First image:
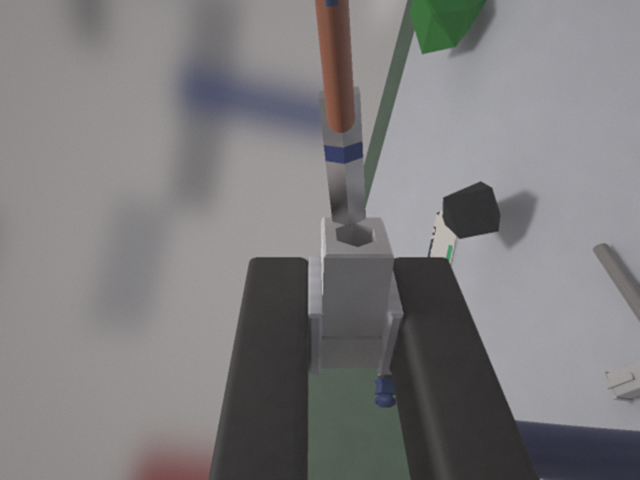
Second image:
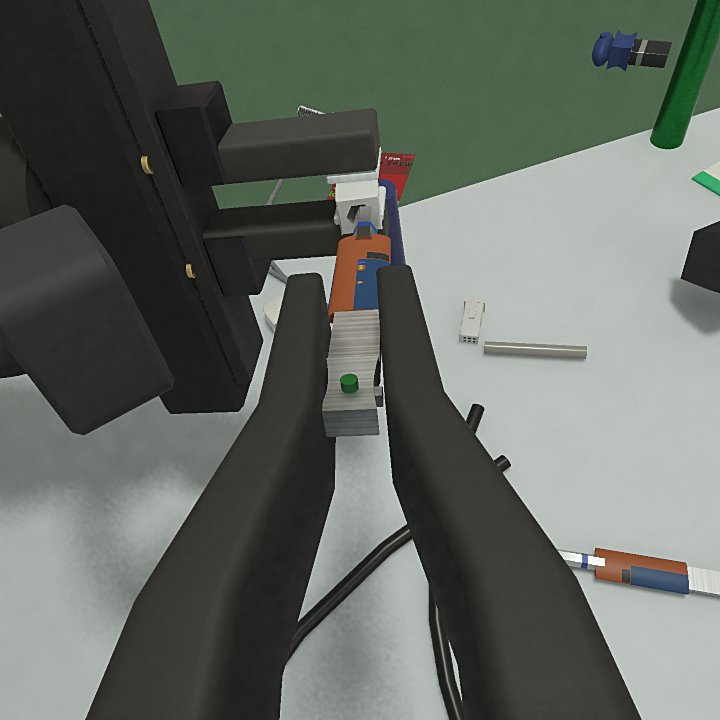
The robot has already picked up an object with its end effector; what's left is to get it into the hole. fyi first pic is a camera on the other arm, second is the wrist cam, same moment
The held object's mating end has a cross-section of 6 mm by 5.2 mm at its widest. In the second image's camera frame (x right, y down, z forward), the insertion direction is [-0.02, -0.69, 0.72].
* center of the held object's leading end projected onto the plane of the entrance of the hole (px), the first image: [347, 227]
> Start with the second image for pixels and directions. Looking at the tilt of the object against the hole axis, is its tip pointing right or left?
right
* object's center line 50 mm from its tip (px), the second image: [358, 318]
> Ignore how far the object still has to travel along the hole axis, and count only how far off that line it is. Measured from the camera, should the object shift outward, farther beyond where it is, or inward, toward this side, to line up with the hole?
Outward
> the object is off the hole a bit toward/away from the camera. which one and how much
toward, 1.2 mm
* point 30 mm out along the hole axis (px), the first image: [373, 10]
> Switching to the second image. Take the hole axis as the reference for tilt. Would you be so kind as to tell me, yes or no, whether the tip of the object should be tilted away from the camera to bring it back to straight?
No
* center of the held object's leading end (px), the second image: [366, 215]
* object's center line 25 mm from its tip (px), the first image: [334, 39]
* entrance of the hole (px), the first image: [355, 234]
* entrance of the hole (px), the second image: [359, 215]
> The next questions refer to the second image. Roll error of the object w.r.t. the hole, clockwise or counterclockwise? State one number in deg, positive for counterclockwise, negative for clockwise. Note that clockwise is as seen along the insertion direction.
-2
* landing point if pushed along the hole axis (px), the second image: [366, 211]
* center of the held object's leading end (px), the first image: [348, 215]
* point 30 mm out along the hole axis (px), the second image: [361, 281]
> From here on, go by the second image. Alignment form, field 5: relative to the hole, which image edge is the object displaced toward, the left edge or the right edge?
Right edge
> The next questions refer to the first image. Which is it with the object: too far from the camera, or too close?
Too far from the camera, 1.8 mm.
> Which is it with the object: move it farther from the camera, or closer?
Move it closer to the camera, 1.8 mm.
